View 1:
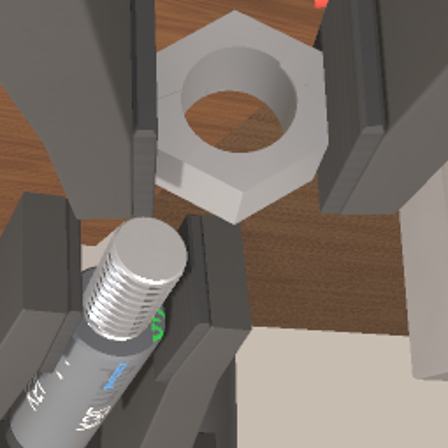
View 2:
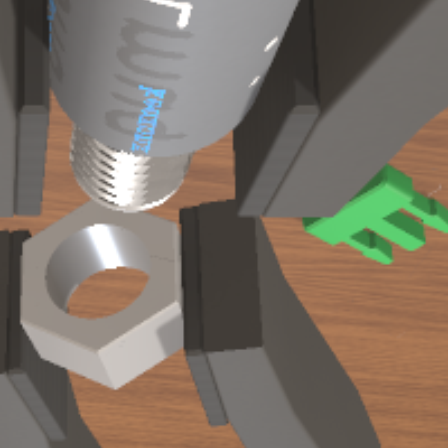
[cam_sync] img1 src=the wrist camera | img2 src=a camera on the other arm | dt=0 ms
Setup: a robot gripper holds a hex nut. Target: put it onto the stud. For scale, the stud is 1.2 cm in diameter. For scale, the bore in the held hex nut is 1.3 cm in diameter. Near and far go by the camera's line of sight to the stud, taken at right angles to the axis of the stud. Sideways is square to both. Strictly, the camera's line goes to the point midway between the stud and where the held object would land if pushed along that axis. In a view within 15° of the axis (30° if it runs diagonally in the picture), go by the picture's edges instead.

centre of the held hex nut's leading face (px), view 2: (97, 271)
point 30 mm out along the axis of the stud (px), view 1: (224, 121)
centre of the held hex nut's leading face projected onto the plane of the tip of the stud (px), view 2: (120, 175)
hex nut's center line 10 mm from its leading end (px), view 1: (239, 99)
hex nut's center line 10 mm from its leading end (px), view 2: (114, 310)

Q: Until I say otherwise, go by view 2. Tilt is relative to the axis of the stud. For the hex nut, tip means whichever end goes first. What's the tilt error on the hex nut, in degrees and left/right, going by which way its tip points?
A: 19° left

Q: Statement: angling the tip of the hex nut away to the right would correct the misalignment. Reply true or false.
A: true
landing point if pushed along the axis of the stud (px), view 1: (157, 260)
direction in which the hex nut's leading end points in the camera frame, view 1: [0.01, 0.23, 0.97]
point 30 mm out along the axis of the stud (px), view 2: (103, 258)
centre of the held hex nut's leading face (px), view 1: (230, 139)

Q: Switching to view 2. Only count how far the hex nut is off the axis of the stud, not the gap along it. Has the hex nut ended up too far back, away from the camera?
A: No

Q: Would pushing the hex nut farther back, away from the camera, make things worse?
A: No
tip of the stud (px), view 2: (128, 157)

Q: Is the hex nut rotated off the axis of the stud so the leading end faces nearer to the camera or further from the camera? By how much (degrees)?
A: 8° further
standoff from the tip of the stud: 0.0291 m
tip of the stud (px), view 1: (151, 248)
